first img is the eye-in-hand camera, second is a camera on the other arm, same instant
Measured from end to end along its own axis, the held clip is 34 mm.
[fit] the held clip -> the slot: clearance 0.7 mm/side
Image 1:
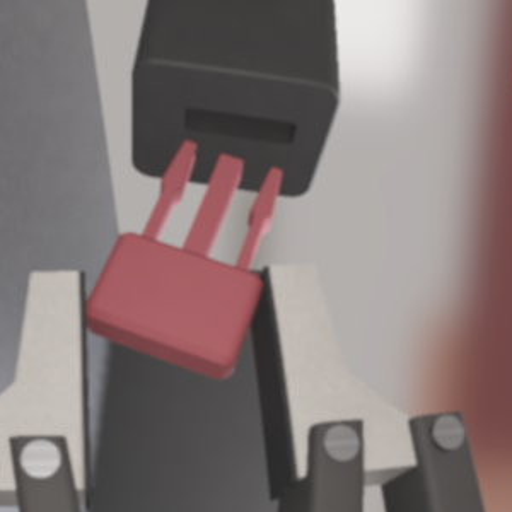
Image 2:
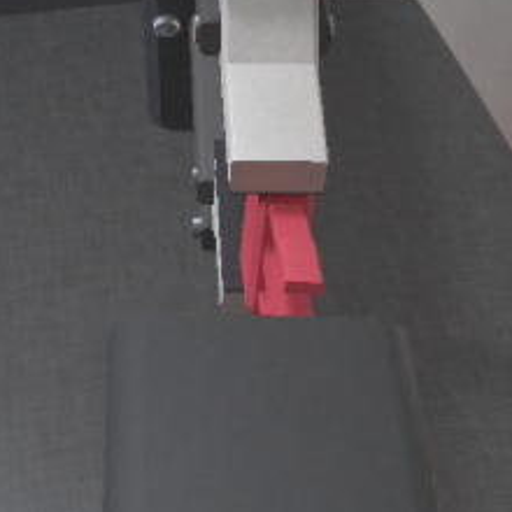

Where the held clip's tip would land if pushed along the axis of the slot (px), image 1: x=236, y=111
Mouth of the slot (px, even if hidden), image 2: x=274, y=403
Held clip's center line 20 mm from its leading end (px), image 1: x=190, y=265
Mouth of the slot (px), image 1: x=239, y=126
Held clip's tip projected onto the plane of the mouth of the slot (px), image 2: x=304, y=408
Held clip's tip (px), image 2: x=295, y=336
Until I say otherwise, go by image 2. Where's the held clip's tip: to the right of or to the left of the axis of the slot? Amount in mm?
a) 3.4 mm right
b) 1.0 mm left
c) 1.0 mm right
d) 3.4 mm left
a
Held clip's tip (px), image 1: x=231, y=164
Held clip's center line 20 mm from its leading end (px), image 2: x=279, y=252
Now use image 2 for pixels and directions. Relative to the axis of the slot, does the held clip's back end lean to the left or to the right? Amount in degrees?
1.9 degrees left
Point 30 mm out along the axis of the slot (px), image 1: x=223, y=279
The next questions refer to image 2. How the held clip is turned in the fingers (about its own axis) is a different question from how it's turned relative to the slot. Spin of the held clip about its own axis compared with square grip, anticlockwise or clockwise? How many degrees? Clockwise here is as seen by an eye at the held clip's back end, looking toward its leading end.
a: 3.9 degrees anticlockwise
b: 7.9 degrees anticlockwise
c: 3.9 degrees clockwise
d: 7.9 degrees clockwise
a
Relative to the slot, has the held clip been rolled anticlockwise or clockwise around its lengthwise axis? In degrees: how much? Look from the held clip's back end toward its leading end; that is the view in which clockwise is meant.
1.6 degrees anticlockwise
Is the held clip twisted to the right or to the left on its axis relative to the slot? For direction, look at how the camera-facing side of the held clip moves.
Right
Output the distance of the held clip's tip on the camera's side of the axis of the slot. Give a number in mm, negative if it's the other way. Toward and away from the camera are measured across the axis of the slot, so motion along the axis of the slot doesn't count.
-1.6
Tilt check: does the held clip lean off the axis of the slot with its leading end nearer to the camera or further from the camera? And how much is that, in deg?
12.7 degrees nearer
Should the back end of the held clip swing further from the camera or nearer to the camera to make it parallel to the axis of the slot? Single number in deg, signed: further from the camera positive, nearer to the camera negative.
-12.7
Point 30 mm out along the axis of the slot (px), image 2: x=256, y=227
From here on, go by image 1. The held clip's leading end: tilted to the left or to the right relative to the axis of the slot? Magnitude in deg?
12.7 degrees right
